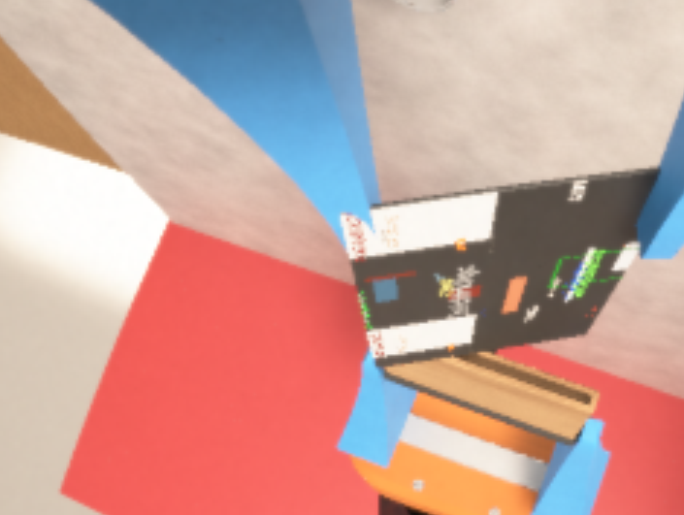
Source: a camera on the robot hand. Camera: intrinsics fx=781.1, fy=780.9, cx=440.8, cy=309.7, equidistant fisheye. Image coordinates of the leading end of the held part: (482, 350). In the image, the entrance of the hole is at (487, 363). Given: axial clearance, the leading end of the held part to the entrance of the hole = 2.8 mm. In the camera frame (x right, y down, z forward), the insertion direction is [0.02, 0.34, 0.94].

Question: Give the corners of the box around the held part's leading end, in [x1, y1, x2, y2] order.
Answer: [380, 333, 580, 368]
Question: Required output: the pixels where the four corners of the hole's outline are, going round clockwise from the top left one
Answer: (387, 321), (592, 395), (589, 405), (382, 331)
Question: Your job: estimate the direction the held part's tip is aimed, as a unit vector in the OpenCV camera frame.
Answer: [-0.02, 0.33, 0.94]
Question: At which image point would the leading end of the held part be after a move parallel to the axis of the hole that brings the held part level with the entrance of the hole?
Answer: (481, 353)
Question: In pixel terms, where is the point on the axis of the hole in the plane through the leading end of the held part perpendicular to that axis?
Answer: (487, 360)
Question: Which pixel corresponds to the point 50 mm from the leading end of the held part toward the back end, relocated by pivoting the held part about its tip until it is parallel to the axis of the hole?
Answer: (490, 273)
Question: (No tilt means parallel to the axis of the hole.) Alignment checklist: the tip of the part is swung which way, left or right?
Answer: left
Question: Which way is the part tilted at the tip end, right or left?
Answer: Left
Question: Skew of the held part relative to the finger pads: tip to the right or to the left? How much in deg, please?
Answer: Left, 2 deg
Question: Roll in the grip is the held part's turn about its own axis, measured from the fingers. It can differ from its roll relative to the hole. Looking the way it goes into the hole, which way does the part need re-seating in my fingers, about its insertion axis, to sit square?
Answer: Clockwise
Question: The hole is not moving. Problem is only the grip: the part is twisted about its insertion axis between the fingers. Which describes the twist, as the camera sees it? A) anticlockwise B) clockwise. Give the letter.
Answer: A
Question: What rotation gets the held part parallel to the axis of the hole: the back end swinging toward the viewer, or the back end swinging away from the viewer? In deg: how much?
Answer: 0 deg
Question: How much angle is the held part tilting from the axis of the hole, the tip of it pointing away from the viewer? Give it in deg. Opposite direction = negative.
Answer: 0
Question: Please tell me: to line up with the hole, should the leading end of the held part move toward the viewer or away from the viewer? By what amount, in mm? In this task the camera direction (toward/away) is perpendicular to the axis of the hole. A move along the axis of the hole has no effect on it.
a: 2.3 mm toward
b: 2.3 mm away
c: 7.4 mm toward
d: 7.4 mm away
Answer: a
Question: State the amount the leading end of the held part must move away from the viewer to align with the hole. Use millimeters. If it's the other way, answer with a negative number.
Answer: -2.3
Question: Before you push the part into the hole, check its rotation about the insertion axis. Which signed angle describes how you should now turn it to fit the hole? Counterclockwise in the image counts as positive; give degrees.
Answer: -31°
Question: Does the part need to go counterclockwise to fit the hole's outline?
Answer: No
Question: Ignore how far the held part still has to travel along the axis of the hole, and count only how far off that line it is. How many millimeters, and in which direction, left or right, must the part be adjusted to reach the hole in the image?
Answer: 1.6 mm, right
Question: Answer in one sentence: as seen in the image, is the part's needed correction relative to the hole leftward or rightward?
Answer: Its needed correction is rightward.
